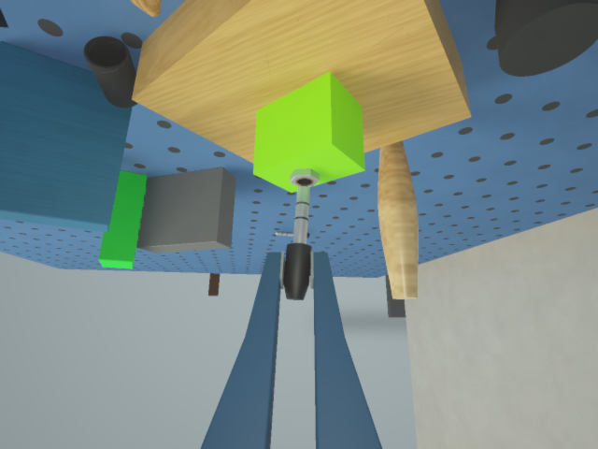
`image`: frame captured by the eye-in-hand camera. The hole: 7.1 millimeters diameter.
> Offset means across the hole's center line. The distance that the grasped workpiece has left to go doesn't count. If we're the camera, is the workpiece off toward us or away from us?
away from us
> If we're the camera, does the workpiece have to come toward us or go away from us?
toward us
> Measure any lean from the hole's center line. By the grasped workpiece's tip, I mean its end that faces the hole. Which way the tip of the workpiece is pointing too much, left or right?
It points too much to the right.
